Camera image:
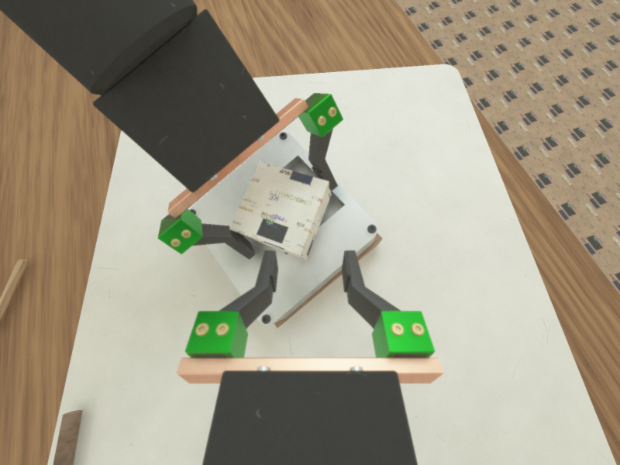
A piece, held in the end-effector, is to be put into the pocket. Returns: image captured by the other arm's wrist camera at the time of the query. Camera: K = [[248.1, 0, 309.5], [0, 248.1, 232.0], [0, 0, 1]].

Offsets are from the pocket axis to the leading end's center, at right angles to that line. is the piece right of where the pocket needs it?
no
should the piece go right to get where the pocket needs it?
yes
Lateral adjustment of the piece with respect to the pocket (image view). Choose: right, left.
Right
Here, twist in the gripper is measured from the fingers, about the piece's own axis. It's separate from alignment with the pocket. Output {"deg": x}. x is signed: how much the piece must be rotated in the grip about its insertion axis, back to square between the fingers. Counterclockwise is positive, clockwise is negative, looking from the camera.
{"deg": -30}
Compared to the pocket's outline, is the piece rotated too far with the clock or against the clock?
against
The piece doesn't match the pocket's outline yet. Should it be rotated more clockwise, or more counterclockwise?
It should be rotated more clockwise.
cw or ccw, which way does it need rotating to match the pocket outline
cw
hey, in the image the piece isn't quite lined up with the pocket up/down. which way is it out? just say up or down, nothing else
down
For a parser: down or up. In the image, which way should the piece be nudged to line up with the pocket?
up
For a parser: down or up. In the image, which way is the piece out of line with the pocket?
down
